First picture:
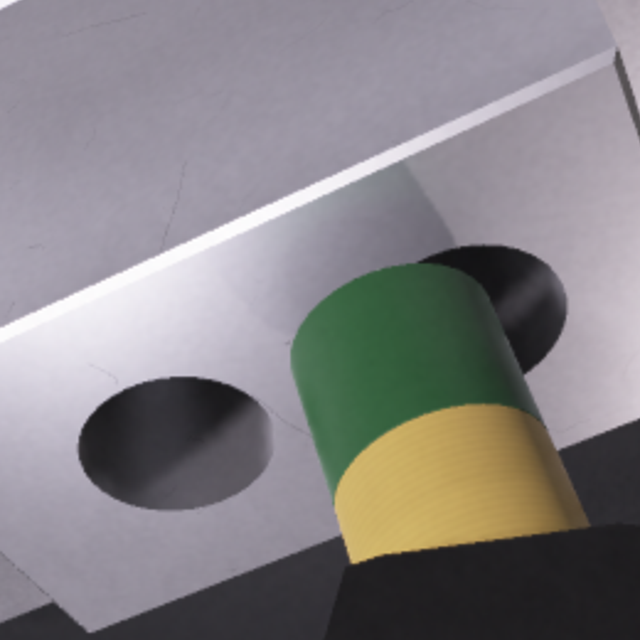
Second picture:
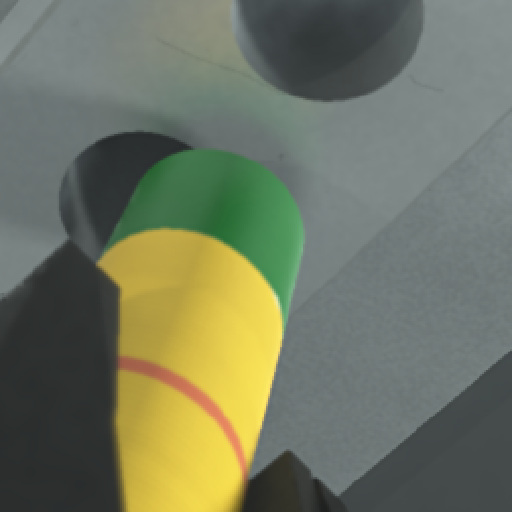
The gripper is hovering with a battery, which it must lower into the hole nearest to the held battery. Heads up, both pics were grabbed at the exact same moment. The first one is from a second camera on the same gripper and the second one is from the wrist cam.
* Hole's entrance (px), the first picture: (465, 326)
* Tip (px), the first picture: (390, 338)
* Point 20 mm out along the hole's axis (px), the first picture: (528, 545)
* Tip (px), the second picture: (216, 225)
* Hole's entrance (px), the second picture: (144, 209)
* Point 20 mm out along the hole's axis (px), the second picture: (108, 360)
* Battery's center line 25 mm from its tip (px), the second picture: (139, 433)
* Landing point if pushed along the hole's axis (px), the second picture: (219, 207)
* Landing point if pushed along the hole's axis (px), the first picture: (383, 310)
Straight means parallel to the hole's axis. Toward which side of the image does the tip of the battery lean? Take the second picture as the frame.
Right
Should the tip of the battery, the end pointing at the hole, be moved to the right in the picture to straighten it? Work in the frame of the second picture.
No
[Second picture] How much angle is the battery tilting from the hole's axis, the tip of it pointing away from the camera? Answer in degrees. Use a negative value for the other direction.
-1.2
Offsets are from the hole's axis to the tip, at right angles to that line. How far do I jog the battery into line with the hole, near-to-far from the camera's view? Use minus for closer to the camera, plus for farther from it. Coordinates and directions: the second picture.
+1.7 mm
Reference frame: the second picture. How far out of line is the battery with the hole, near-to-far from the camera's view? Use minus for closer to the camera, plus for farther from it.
-1.7 mm
